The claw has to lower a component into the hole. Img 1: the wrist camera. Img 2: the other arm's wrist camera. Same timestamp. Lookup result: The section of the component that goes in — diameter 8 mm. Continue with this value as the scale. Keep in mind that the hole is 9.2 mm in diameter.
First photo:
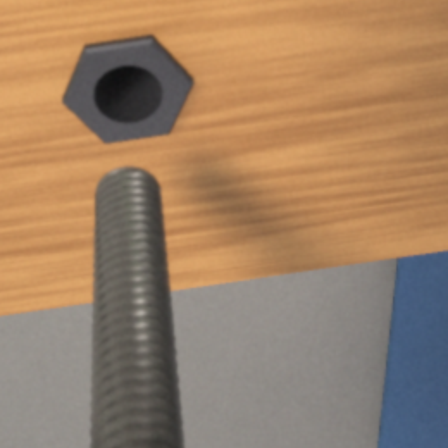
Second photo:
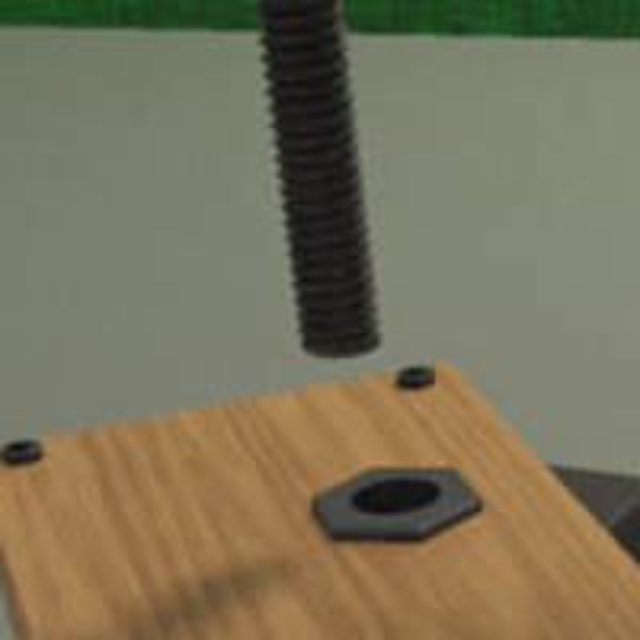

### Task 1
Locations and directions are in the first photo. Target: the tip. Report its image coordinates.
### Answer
(127, 191)
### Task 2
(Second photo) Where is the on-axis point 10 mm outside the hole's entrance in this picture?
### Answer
(380, 399)
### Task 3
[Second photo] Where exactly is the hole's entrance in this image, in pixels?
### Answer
(395, 496)
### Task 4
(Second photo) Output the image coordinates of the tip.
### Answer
(341, 345)
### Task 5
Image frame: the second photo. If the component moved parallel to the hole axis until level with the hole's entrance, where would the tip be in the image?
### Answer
(366, 499)
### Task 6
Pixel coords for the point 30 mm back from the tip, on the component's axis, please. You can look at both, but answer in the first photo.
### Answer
(136, 416)
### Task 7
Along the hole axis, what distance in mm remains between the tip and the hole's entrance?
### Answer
15.6 mm
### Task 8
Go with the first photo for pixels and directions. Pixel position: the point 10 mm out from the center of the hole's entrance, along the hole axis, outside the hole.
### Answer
(128, 142)
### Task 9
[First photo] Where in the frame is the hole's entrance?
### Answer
(128, 94)
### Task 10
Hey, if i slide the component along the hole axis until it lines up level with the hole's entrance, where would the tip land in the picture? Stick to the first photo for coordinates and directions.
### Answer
(127, 112)
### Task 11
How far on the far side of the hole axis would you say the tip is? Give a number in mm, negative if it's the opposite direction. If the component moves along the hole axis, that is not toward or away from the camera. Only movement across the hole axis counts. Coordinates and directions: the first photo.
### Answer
+2.8
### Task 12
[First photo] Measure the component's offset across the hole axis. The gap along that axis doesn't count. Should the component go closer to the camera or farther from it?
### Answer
Closer
